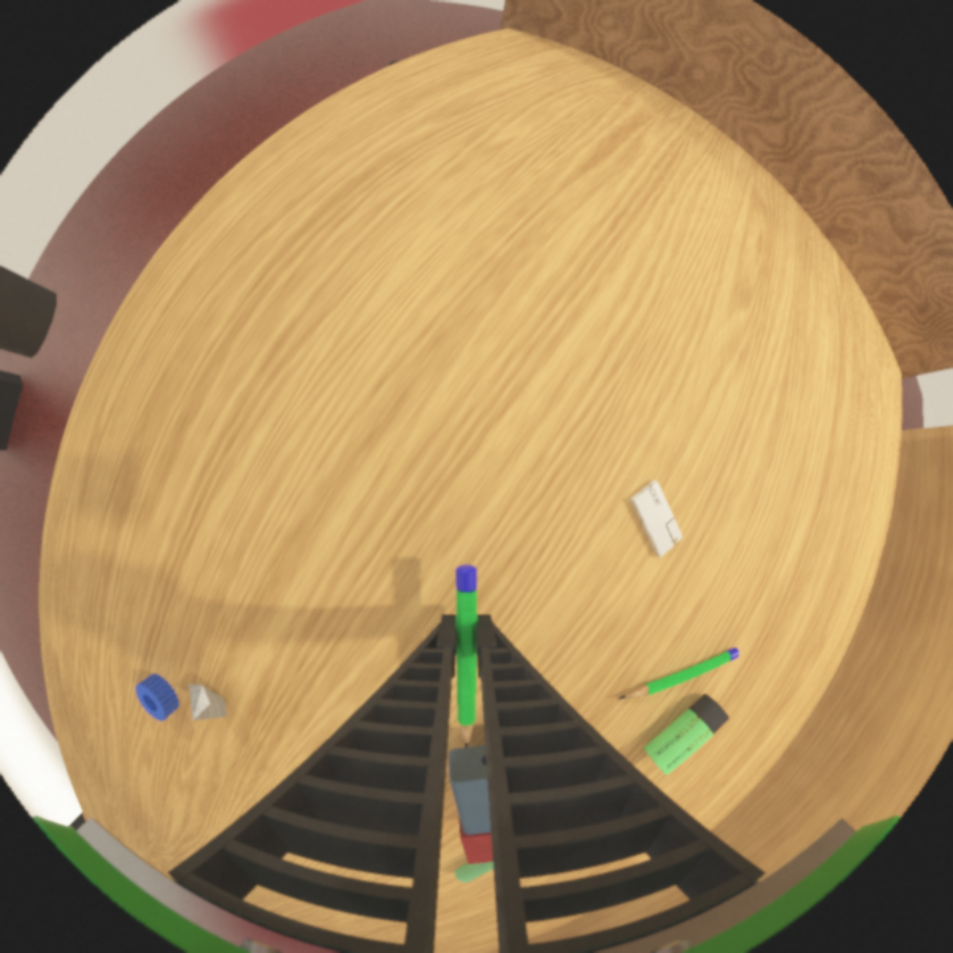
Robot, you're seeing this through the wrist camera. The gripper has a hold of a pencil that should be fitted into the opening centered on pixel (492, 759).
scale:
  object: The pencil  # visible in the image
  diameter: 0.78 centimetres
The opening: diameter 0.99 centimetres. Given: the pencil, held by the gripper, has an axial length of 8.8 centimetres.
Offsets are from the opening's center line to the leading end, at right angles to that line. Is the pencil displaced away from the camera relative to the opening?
Yes
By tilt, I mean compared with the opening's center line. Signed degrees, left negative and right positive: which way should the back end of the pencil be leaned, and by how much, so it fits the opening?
-7°
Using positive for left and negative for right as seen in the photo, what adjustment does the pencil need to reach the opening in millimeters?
-10 mm
